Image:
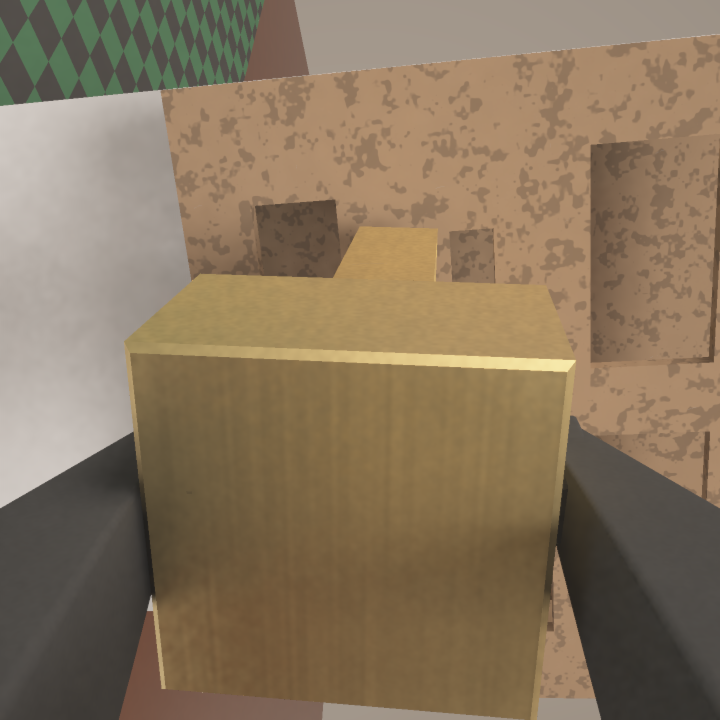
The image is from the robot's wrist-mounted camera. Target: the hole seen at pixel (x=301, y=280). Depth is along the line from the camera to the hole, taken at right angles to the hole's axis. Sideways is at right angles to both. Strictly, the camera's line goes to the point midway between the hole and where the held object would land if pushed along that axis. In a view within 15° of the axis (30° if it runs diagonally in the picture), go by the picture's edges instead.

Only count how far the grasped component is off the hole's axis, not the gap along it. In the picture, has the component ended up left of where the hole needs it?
No
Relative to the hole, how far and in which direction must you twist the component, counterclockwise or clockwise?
Twist it 6° counterclockwise.
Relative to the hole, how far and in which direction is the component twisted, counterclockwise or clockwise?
It's twisted 6° clockwise.
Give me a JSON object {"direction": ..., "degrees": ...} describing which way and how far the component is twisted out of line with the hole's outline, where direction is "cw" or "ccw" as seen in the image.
{"direction": "cw", "degrees": 6}
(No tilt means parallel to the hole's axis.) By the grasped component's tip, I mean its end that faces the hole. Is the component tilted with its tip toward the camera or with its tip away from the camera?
It's tilted 2° with its tip toward the camera.
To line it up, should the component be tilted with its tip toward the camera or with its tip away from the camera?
Tilt it 2° with its tip away from the camera.
